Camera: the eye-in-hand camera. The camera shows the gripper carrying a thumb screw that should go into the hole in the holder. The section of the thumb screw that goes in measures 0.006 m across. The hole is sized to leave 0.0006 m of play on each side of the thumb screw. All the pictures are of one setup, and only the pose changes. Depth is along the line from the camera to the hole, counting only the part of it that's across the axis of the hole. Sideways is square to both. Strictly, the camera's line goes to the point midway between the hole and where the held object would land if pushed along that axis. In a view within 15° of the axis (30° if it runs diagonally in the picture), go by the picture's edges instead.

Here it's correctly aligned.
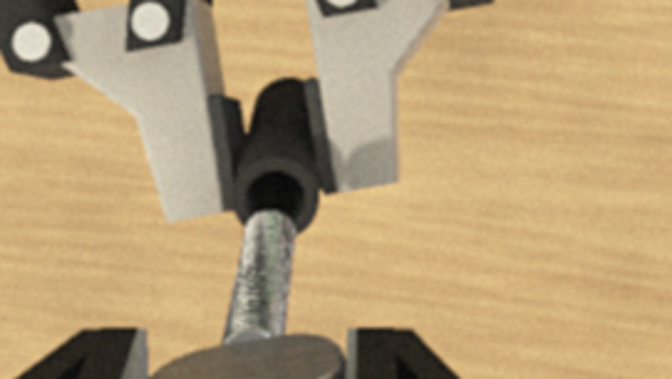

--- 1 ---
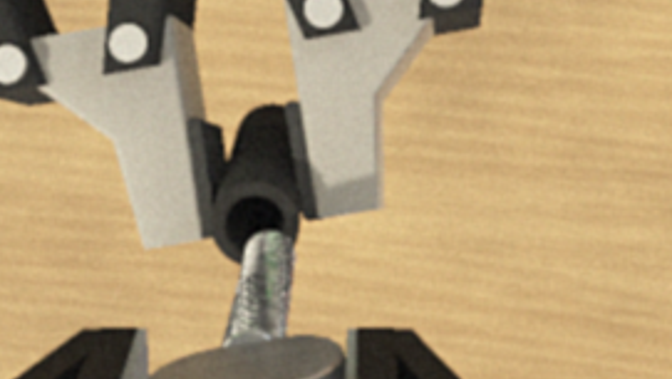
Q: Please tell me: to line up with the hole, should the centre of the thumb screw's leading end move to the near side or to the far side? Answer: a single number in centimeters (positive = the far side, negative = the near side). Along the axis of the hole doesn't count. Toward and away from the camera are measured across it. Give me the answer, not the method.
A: -0.08
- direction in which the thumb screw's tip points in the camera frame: [0.00, -0.11, 0.99]
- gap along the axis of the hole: 0.68 cm

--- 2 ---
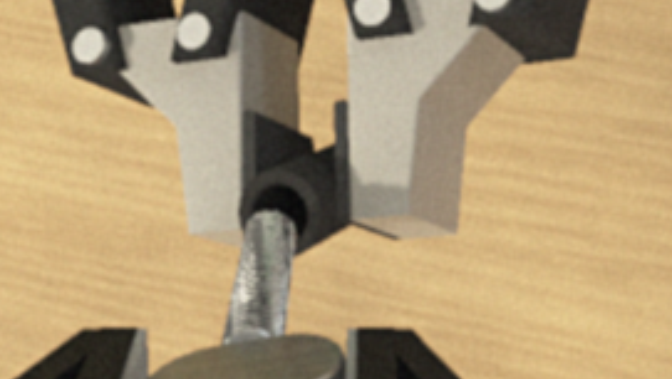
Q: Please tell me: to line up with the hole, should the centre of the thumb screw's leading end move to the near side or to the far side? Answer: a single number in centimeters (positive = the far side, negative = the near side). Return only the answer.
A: 0.09
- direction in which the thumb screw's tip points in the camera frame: [0.00, -0.18, 0.98]
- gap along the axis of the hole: 0.63 cm

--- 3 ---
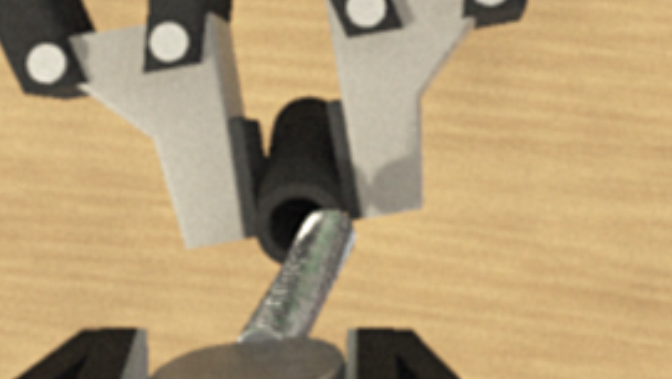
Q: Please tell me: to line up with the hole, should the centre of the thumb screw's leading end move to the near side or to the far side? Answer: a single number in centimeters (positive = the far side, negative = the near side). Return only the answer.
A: 0.18
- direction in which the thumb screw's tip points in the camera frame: [0.18, -0.19, 0.97]
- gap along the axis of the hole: 0.60 cm

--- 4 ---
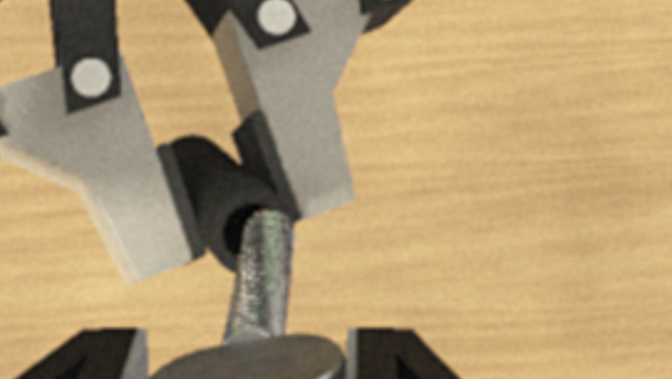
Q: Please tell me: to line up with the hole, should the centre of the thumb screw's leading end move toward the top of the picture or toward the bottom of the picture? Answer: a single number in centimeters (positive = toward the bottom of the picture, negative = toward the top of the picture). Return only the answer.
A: 0.23
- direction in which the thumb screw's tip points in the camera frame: [0.00, -0.18, 0.98]
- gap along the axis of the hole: 1.00 cm
